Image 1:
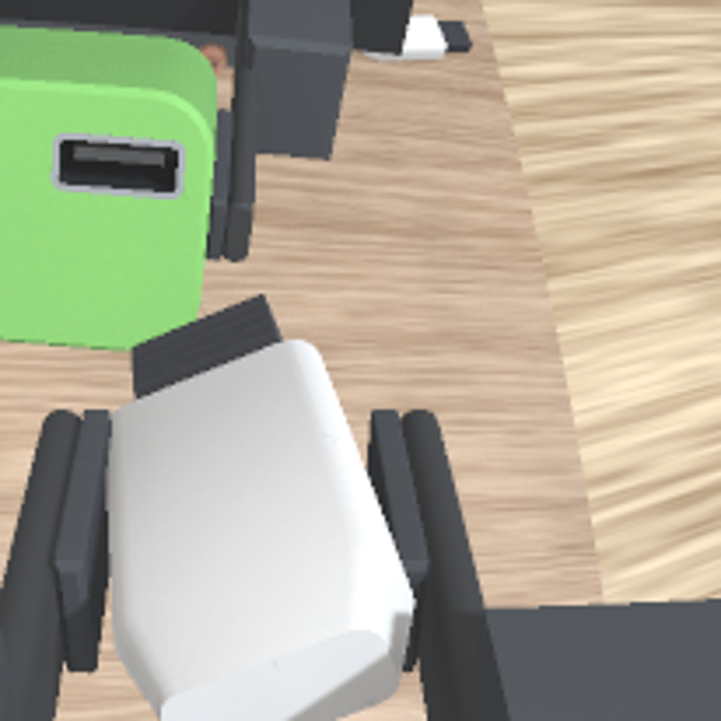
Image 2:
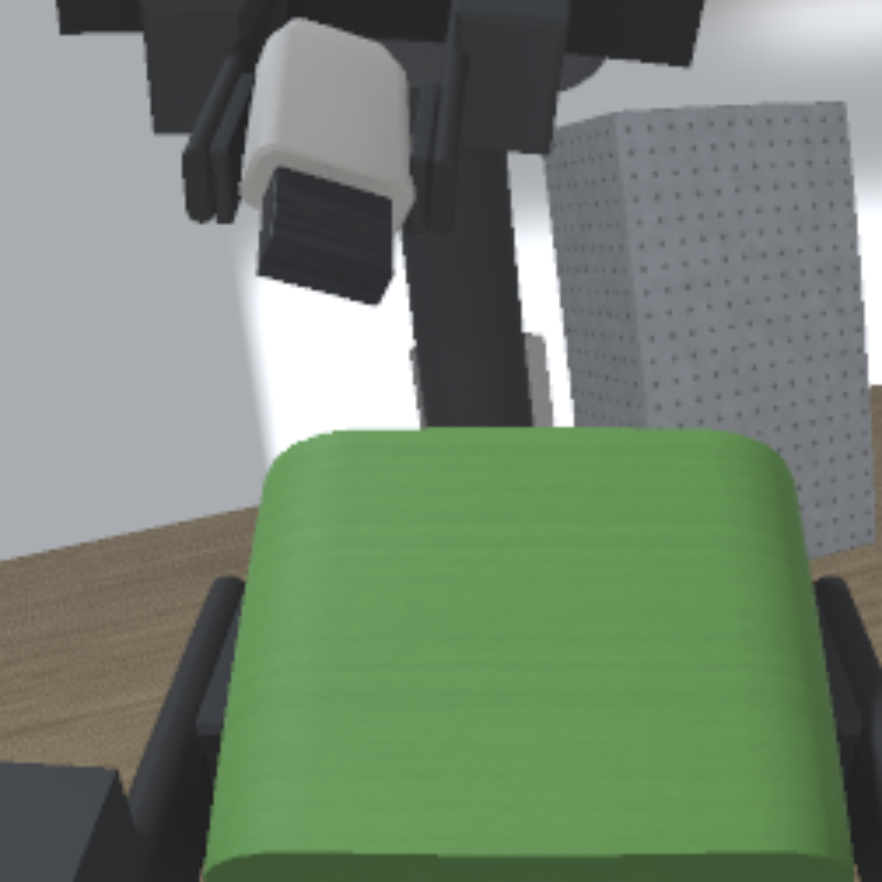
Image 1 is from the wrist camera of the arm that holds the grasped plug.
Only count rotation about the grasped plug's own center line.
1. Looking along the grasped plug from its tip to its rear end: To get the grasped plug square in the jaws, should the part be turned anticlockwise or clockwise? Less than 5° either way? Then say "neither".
anticlockwise
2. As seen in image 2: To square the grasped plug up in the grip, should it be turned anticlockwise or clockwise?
anticlockwise
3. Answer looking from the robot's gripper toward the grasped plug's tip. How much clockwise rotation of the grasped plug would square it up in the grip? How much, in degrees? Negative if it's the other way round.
21
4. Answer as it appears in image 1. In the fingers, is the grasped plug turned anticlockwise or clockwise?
anticlockwise
